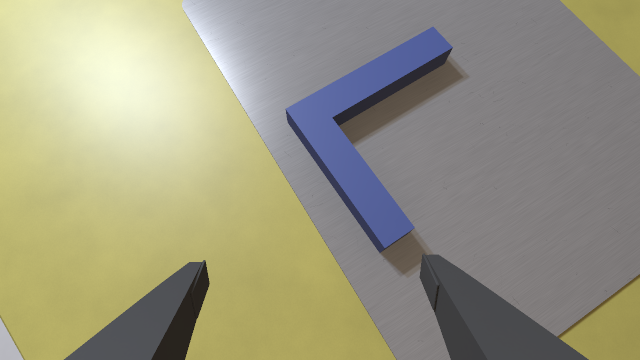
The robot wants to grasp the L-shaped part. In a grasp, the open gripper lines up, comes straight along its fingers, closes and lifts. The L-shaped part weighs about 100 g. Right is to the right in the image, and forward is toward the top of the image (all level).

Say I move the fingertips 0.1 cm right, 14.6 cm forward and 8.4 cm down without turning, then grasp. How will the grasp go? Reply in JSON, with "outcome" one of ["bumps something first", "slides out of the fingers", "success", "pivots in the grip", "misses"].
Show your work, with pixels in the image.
Open fingertips: (264, 70) and (371, 67)
Their height above the table: 3.7 cm
Way in: clear.
Between the pads: nothing. They close 1.8 cm to the side of it.
Answer: {"outcome": "misses"}
